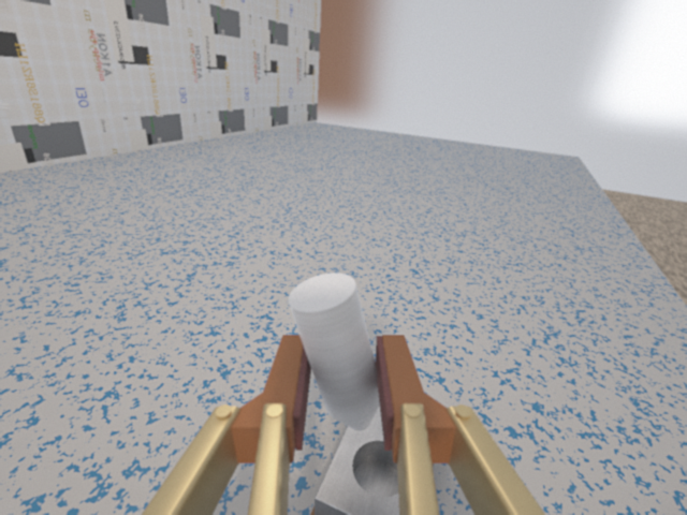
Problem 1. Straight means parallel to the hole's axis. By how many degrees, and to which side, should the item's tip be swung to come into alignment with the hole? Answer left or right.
15 degrees, left
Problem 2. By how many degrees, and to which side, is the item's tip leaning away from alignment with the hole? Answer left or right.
15 degrees, right
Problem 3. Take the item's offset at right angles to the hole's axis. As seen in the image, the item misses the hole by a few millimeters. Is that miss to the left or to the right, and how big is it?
To the left, 12 mm
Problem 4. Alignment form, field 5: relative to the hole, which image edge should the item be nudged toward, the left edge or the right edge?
Right edge
